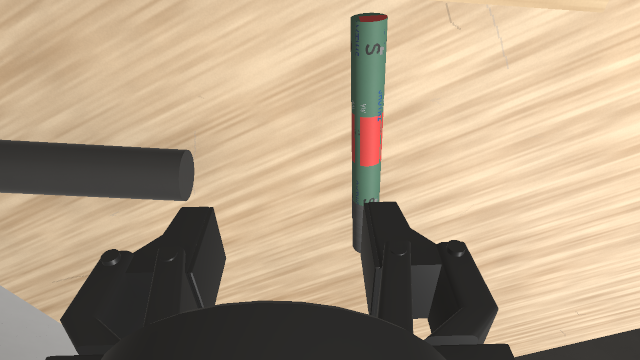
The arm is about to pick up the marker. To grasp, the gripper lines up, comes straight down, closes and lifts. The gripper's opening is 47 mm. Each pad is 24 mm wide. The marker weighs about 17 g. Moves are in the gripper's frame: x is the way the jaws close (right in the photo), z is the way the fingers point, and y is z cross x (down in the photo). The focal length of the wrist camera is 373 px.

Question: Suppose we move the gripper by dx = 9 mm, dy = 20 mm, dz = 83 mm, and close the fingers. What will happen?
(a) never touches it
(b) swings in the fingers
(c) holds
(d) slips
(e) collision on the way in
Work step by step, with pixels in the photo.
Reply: Open fingertips: (274, 150) and (360, 148)
Their height above the table: 5 mm
Way in: a finger hits the marker at (368, 139).
Answer: e

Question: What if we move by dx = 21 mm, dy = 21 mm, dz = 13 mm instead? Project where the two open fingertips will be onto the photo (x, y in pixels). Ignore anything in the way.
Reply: (290, 248) and (409, 244)

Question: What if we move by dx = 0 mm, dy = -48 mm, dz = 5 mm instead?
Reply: (191, 90) and (367, 85)

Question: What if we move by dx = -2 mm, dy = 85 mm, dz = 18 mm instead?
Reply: (254, 329) and (346, 326)

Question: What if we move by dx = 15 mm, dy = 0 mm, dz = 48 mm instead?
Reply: (276, 154) and (384, 151)

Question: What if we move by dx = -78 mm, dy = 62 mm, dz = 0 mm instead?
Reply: (65, 342) and (173, 339)

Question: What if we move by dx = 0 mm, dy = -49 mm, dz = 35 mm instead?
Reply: (214, 50) and (357, 46)

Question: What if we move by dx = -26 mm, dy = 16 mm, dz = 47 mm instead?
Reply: (190, 187) and (292, 185)

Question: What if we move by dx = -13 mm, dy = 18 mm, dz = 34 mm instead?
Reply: (212, 208) and (321, 205)
